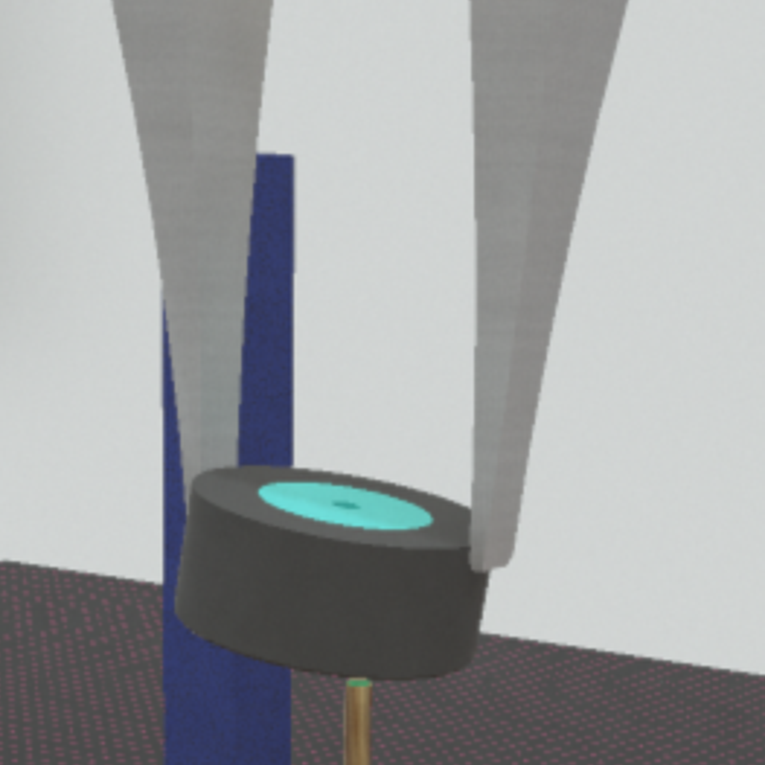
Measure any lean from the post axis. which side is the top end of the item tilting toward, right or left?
right
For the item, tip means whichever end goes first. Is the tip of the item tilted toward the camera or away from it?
away
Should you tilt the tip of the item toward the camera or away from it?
toward
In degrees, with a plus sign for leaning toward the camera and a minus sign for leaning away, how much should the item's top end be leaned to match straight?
-4°
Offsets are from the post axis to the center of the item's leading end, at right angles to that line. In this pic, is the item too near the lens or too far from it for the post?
Too far
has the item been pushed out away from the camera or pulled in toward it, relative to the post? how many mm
pushed out away from the camera, 5.9 mm
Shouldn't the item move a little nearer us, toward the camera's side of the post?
Yes
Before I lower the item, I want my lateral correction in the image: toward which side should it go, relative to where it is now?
The right.
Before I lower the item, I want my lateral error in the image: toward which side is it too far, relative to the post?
The left.
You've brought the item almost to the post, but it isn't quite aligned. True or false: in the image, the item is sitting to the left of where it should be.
True
